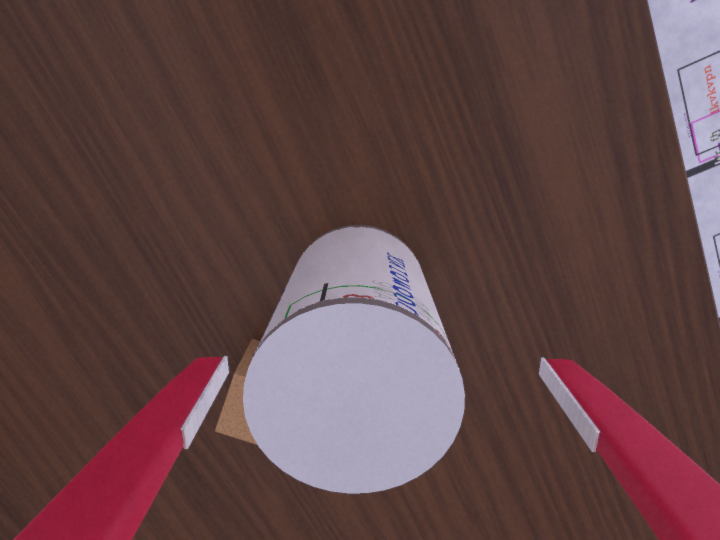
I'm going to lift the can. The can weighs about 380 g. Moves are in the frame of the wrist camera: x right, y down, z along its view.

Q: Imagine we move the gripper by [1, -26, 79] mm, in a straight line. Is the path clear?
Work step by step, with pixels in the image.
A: Path of the gripper's tip: [383, 365] to [375, 260]
Height above the table: 145 mm to 62 mm
Nothing is in the way.
Answer: Yes
